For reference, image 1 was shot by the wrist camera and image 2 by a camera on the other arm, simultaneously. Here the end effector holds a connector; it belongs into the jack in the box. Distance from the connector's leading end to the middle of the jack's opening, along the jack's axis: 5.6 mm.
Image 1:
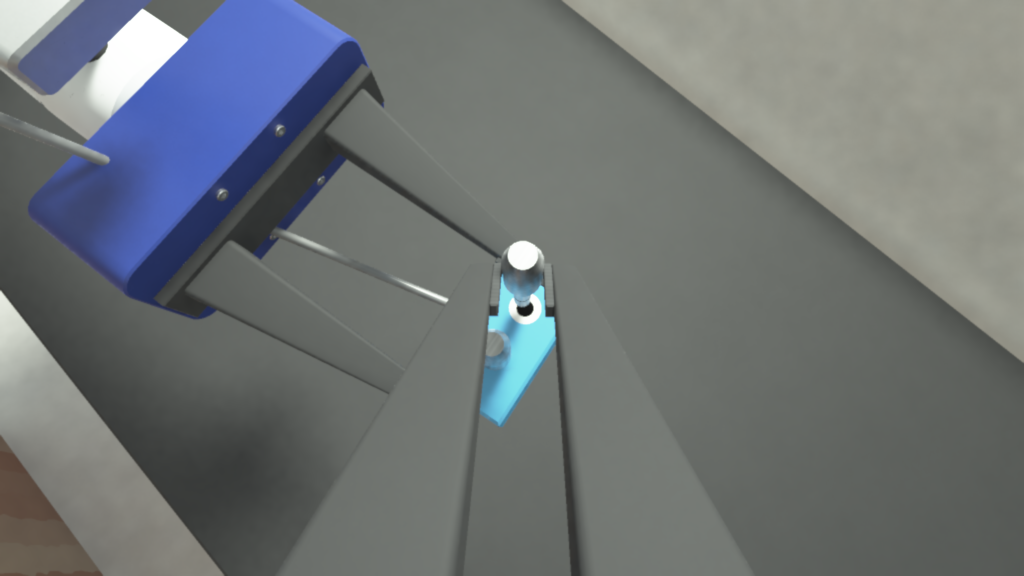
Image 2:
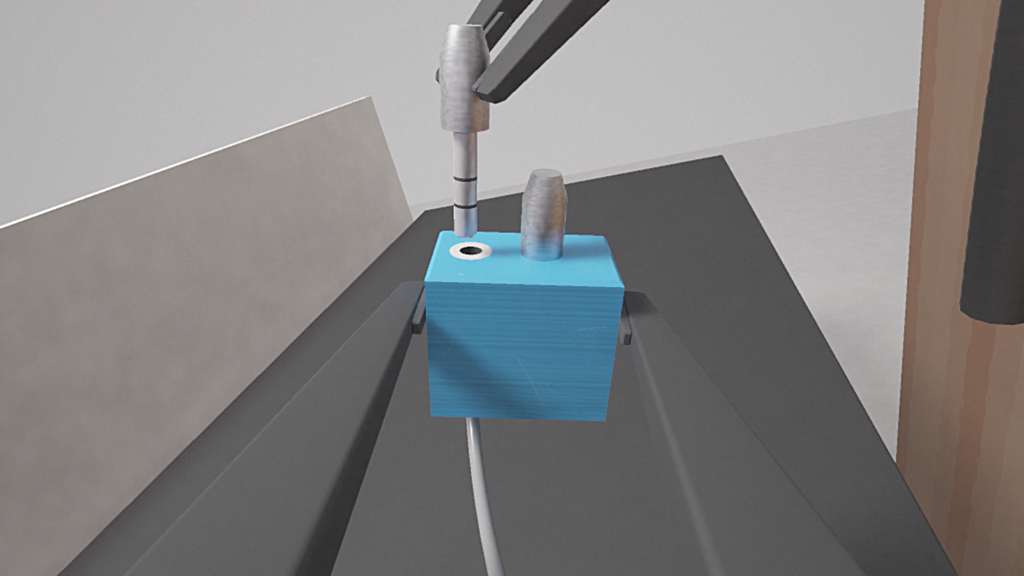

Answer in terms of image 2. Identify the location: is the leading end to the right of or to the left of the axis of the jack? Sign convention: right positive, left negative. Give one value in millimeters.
-1.5

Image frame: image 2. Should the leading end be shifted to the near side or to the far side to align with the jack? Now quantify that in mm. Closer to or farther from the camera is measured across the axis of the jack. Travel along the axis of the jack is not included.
2.1 mm to the far side
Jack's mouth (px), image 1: [525, 308]
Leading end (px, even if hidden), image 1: [522, 298]
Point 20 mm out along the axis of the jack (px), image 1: [525, 296]
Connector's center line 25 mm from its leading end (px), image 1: [522, 281]
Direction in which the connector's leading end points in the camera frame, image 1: [0.01, 0.24, 0.97]
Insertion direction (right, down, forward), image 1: [0.01, 0.25, 0.97]
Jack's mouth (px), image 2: [470, 250]
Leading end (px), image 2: [465, 235]
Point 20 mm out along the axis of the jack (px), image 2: [470, 184]
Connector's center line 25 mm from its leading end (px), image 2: [465, 146]
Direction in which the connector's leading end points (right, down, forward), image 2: [-0.04, 0.89, 0.46]
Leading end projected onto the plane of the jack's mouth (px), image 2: [465, 253]
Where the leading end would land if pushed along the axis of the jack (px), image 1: [522, 302]

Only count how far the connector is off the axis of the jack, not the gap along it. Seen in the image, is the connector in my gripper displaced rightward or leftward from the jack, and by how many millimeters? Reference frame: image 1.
Leftward, 1.2 mm

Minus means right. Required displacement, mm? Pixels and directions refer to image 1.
-1.2 mm
